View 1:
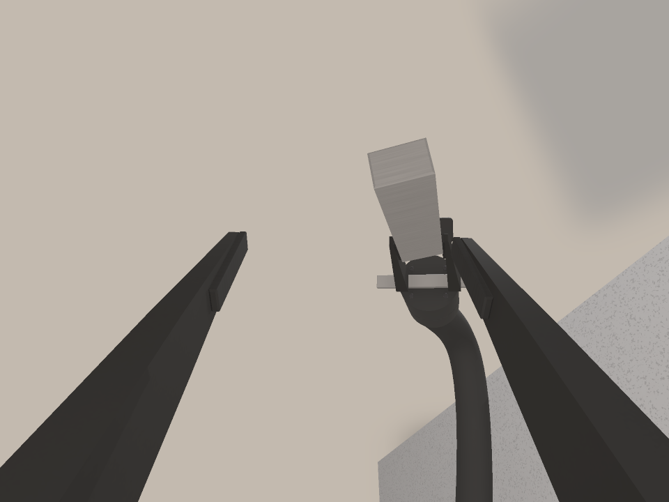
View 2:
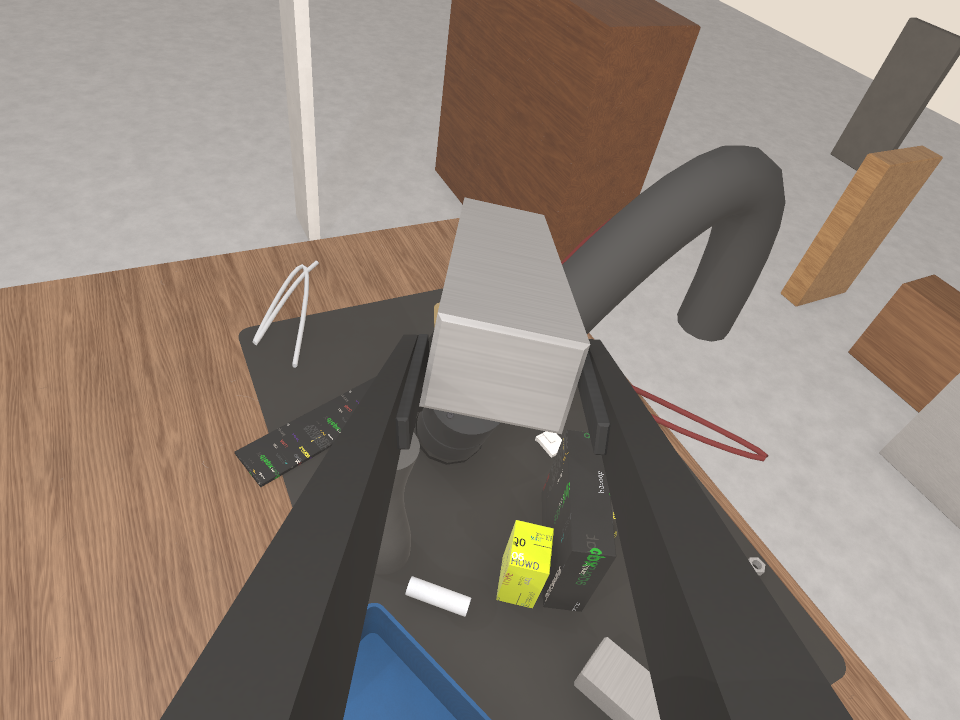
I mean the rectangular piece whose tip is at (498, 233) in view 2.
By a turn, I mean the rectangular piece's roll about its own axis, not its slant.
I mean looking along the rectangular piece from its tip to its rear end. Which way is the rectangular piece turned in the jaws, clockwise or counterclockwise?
Counterclockwise
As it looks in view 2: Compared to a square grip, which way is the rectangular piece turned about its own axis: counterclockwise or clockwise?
Clockwise
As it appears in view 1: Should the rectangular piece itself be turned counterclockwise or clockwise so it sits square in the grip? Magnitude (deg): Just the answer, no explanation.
11.2° clockwise
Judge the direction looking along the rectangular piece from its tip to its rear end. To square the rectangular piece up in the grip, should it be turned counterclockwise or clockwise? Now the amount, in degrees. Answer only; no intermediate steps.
11.2° clockwise
